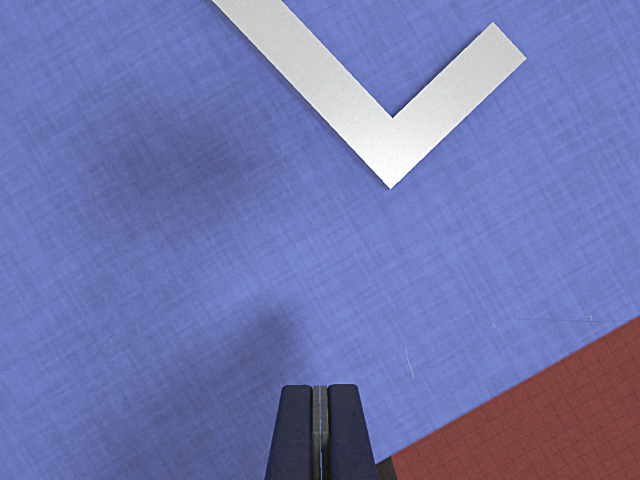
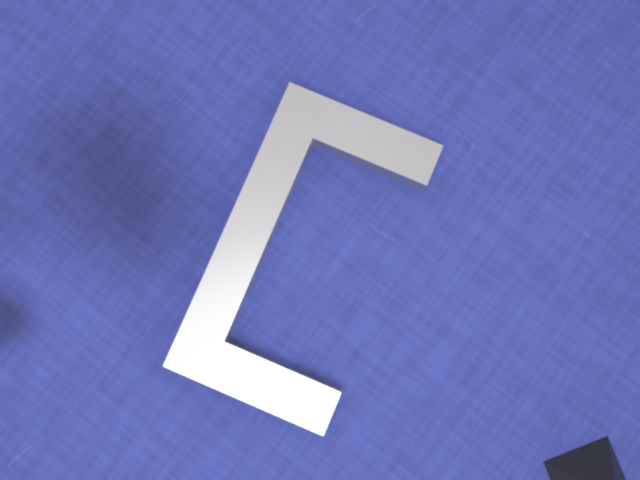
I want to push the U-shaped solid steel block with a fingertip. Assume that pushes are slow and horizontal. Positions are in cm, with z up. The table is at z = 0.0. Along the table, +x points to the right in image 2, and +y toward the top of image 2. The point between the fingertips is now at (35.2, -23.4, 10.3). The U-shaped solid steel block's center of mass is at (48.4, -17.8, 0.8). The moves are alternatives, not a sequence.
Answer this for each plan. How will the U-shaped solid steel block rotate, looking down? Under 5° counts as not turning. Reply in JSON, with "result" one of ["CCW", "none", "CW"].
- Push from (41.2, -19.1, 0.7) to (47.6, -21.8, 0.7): {"result": "CCW"}
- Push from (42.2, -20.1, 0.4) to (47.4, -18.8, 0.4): {"result": "CCW"}
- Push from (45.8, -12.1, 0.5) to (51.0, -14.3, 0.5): {"result": "CW"}
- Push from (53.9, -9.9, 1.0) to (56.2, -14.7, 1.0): {"result": "CW"}
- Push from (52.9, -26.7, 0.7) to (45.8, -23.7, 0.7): {"result": "CW"}
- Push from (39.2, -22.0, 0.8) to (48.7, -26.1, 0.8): {"result": "CCW"}
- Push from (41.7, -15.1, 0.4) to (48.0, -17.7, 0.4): {"result": "none"}
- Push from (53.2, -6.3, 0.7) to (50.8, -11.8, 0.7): {"result": "none"}
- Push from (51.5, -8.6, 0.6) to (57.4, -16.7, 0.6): {"result": "CW"}
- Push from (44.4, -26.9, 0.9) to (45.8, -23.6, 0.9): {"result": "none"}
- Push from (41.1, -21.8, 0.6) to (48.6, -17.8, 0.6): {"result": "CCW"}
